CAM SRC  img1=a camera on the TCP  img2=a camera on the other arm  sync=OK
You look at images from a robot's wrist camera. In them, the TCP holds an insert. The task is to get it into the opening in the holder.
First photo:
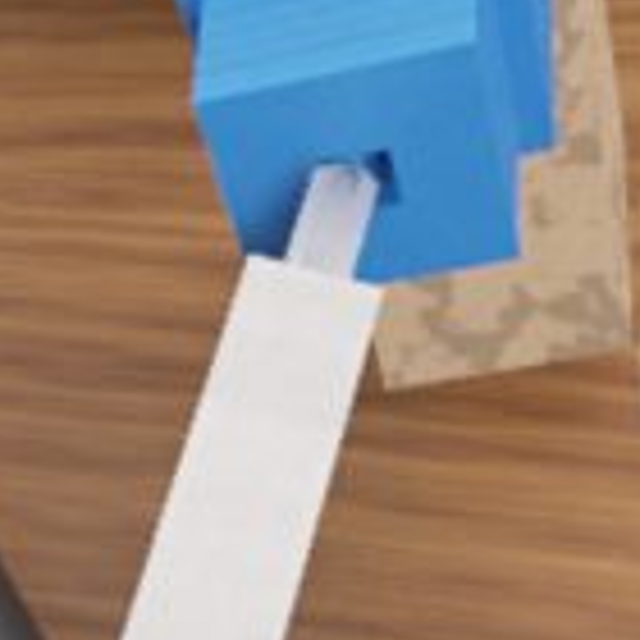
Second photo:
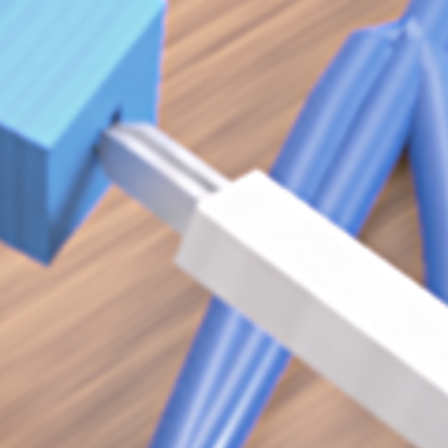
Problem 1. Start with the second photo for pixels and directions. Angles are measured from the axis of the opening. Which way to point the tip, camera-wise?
Toward the camera.
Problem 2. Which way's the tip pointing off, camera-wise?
Away from the camera.
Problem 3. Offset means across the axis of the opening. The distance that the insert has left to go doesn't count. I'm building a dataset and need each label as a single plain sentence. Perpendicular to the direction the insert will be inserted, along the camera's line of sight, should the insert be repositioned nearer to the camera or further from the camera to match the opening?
It should be repositioned further from the camera.
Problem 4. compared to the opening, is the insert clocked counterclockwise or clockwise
clockwise
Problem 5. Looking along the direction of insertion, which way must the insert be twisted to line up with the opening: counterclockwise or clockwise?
counterclockwise
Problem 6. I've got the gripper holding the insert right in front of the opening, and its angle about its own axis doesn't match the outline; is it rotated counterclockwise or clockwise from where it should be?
It's rotated 23° clockwise from where it should be.
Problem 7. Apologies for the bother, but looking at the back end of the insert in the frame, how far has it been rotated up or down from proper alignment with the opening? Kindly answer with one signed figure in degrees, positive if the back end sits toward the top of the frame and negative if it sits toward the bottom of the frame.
-9°
